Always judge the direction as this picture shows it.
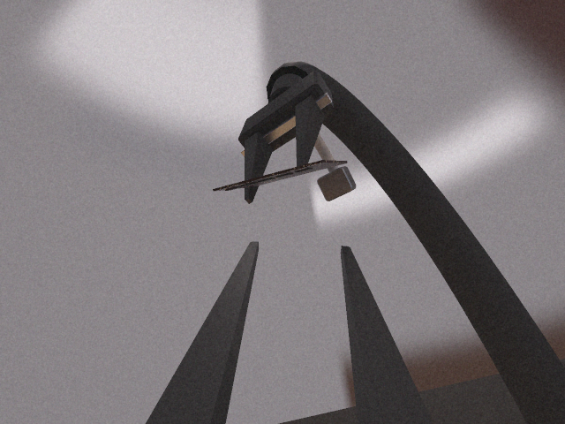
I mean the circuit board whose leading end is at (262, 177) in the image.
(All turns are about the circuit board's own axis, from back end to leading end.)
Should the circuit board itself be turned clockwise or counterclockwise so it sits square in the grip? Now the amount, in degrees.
16° counterclockwise
